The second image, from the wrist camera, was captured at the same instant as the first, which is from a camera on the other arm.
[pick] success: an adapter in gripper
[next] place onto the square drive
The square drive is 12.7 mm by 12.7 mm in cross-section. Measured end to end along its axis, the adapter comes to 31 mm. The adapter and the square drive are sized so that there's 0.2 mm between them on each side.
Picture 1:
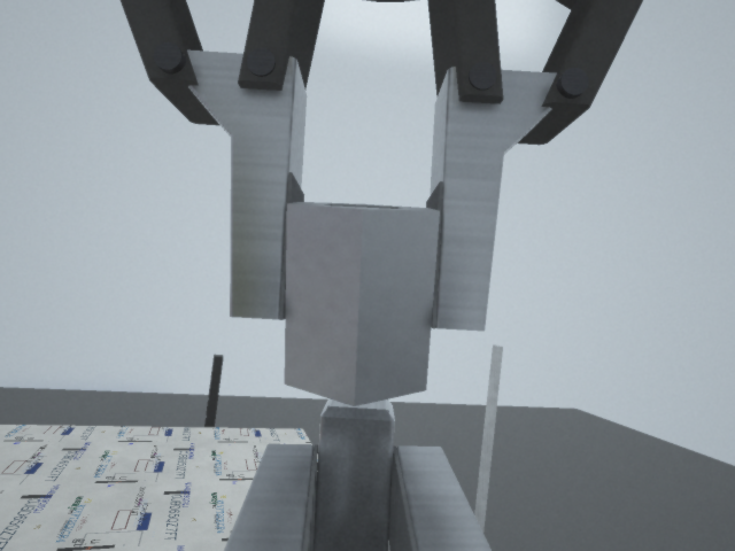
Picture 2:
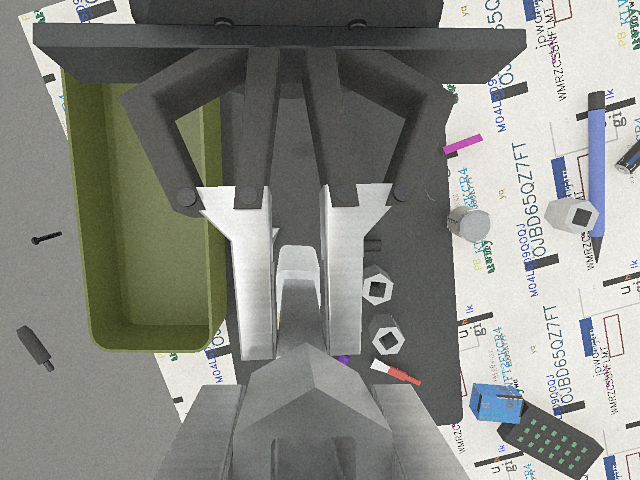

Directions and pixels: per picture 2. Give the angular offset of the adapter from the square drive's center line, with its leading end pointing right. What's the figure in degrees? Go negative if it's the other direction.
-1.4
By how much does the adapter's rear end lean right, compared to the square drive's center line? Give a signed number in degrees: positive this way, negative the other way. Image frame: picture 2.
1.4
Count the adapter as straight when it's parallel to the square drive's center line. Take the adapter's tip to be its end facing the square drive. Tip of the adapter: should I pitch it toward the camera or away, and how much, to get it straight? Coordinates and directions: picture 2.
Toward, 13.2°
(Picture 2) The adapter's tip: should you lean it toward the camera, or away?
toward
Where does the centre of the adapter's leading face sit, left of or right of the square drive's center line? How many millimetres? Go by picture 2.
1 mm right
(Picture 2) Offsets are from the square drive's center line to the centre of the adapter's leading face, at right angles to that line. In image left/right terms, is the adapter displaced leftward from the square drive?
No
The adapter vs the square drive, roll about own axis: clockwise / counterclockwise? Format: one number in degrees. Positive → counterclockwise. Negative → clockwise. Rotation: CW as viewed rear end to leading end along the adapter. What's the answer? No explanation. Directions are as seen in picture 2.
1.6
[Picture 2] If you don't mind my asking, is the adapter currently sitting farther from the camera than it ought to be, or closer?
farther
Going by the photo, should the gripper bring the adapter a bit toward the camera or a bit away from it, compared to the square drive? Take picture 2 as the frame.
A bit toward the camera, 2 mm.
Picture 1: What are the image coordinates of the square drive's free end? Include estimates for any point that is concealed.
[359, 401]
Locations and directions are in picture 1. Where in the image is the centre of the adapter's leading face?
[356, 372]
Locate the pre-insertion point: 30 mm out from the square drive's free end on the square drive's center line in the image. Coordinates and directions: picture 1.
[368, 238]
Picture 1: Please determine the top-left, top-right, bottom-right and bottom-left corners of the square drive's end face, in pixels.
[333, 393], [387, 397], [389, 410], [327, 406]
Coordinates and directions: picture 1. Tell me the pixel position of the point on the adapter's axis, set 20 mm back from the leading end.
[361, 267]
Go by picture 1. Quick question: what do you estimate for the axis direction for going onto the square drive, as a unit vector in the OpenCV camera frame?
[-0.06, 1.00, -0.05]
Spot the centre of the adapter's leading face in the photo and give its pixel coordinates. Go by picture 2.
[304, 403]
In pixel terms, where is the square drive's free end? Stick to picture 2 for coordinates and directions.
[300, 384]
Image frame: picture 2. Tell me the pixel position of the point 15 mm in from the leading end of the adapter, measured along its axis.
[308, 433]
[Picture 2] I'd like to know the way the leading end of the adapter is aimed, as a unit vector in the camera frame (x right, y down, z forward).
[-0.08, 0.03, 1.00]
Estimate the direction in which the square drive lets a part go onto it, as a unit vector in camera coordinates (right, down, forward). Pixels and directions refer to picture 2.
[-0.07, -0.20, 0.98]
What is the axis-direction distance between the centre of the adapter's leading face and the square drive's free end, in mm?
5
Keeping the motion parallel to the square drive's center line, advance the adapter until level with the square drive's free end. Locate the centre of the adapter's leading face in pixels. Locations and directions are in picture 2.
[304, 391]
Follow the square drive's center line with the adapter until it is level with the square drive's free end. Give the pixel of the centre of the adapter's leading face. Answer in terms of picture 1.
[354, 398]
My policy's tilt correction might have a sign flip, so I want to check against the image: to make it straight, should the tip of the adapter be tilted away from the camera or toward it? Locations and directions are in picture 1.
The tip should be tilted toward the camera.
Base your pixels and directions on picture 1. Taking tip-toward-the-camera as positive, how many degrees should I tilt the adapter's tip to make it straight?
13.3 degrees
